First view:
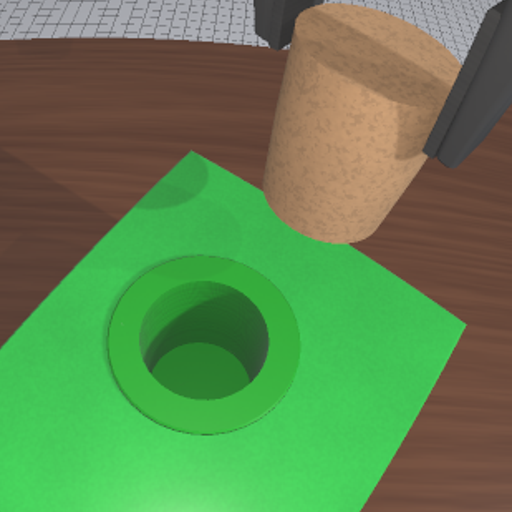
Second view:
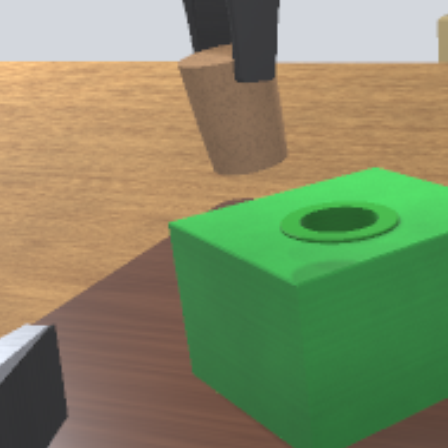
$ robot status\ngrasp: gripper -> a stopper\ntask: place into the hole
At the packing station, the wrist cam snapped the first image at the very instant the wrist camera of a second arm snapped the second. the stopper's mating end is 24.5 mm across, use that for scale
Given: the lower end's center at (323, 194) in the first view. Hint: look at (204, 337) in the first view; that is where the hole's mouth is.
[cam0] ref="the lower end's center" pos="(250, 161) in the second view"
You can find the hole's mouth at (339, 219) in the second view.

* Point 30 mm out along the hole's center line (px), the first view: (212, 253)
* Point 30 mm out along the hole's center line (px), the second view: (332, 123)
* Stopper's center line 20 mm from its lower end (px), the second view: (234, 93)
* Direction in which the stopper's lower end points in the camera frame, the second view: [0.17, 0.85, 0.49]
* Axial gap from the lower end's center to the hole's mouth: 22.8 mm
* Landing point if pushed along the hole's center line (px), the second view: (259, 235)
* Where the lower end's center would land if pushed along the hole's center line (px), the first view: (300, 262)
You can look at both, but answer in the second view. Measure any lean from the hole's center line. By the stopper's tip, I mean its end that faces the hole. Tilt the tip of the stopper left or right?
Left
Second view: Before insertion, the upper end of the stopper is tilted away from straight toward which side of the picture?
Left
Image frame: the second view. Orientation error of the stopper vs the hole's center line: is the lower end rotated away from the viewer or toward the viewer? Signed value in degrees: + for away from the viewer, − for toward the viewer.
3
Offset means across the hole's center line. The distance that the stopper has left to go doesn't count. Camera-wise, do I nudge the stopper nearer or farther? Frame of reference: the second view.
farther
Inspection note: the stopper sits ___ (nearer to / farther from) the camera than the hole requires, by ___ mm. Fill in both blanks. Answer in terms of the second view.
Nearer to, 9.4 mm
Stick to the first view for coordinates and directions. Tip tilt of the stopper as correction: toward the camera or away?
As correction, the tip should be tilted 7° away from the camera.
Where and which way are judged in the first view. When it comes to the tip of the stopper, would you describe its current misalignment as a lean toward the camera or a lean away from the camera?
Toward
